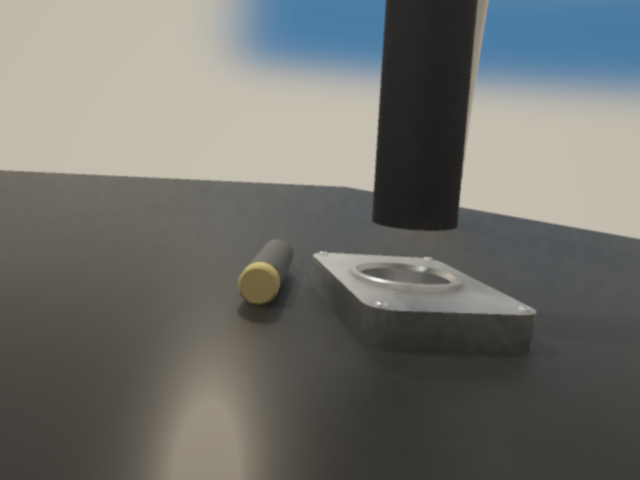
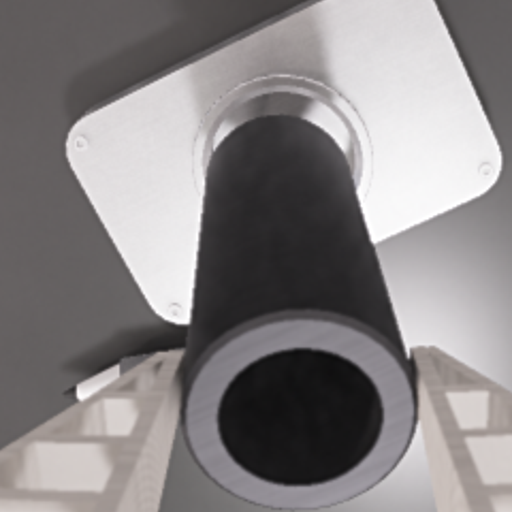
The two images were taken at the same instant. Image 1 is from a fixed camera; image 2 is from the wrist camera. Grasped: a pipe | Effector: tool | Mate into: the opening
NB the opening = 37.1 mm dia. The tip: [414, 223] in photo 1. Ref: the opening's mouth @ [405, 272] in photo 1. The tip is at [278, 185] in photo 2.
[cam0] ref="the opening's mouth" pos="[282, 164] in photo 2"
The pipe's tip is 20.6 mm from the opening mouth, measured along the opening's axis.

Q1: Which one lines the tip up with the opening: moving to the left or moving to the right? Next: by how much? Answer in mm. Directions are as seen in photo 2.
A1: Right, 0.7 mm

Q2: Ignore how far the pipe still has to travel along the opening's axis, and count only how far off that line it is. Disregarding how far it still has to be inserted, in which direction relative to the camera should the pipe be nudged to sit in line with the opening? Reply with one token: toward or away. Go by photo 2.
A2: away

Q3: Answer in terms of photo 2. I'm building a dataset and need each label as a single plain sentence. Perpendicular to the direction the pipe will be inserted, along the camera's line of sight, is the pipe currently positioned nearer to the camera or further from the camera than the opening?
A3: It is positioned nearer to the camera.

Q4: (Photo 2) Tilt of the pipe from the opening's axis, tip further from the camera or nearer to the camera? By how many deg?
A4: Nearer, 2 deg

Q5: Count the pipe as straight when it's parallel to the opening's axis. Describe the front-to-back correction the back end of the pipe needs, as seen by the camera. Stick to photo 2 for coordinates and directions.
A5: Leaning toward the camera

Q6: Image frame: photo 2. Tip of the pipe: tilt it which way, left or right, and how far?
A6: 3° to the right

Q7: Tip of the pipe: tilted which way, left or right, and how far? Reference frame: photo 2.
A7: 3° to the left
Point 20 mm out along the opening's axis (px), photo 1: [411, 224]
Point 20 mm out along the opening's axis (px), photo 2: [281, 189]
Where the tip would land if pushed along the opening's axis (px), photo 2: [280, 160]
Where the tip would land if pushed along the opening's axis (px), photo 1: [408, 272]

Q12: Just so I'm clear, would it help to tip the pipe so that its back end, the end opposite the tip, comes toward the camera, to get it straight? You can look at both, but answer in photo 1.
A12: No

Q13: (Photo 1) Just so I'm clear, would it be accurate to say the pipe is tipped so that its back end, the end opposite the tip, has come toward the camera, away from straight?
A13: Yes

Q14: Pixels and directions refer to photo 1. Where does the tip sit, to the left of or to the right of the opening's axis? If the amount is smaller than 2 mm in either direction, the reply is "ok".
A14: ok
